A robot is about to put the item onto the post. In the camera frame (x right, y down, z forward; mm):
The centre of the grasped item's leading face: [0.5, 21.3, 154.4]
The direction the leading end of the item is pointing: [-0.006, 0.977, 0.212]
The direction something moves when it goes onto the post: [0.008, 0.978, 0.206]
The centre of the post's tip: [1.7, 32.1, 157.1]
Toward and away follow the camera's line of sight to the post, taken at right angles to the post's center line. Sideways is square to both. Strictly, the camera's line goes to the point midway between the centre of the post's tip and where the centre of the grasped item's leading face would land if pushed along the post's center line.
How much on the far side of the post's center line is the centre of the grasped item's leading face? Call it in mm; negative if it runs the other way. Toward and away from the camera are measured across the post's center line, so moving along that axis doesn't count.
-0.4

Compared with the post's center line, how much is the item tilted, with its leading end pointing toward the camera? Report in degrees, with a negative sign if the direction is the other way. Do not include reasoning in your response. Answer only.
0

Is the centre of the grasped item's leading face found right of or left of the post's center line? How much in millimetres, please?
left, 1.1 mm

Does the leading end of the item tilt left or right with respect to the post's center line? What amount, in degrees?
left, 1 degree
